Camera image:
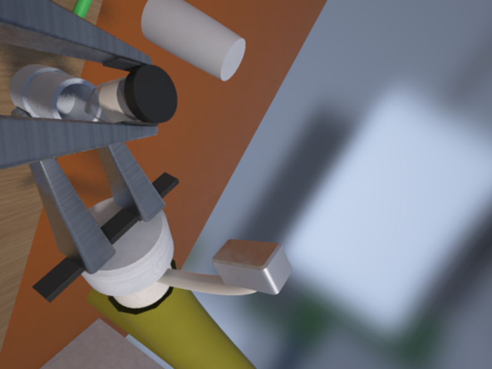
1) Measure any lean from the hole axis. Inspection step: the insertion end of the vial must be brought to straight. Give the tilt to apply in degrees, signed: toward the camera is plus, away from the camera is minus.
6°
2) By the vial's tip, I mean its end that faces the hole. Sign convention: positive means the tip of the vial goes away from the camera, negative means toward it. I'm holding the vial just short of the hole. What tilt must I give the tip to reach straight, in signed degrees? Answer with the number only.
-6
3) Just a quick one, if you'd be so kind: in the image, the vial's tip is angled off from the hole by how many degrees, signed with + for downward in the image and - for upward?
+18°
